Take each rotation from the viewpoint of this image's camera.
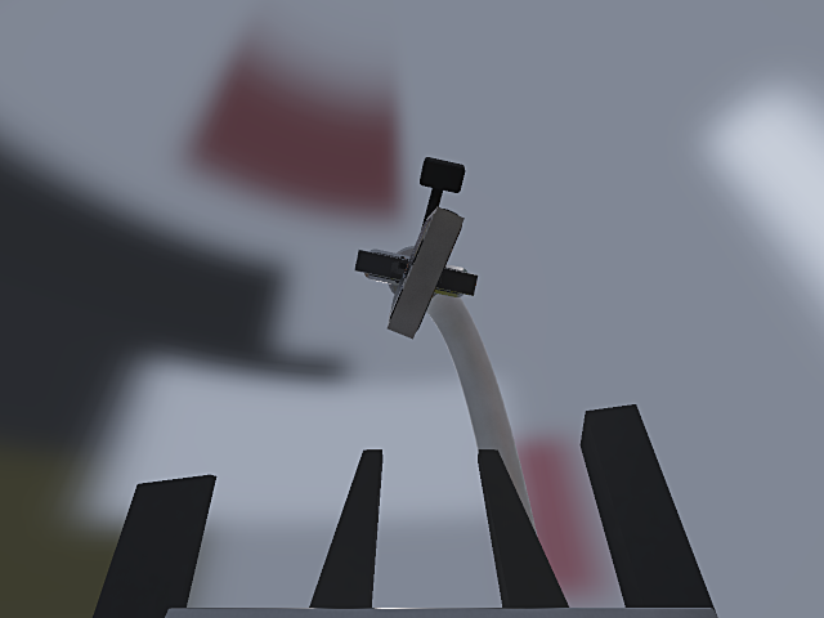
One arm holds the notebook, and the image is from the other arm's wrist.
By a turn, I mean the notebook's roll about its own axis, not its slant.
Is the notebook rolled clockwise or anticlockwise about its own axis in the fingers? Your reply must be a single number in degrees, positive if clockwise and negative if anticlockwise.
10.6
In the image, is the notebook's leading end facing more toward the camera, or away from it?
Toward
